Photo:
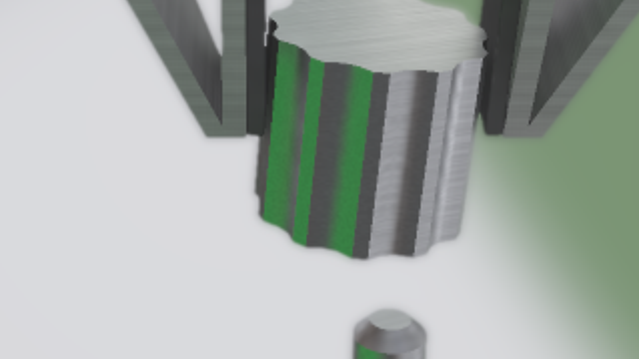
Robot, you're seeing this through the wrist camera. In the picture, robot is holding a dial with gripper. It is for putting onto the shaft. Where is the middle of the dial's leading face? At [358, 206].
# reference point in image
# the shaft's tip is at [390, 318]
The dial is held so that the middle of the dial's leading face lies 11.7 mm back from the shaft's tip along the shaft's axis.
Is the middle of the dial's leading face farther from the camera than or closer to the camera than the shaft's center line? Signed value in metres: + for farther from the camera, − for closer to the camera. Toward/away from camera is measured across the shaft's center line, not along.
-0.0006
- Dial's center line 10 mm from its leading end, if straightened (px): [362, 102]
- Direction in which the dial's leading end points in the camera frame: [-0.07, 0.91, 0.41]
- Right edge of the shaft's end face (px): [411, 319]
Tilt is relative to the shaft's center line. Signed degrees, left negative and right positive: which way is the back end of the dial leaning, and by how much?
+4°
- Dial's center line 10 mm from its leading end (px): [370, 103]
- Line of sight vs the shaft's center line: 58°
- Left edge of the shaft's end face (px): [369, 317]
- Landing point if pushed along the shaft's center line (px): [354, 320]
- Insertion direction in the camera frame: [0.00, 0.92, 0.40]
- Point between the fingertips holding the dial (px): [371, 106]
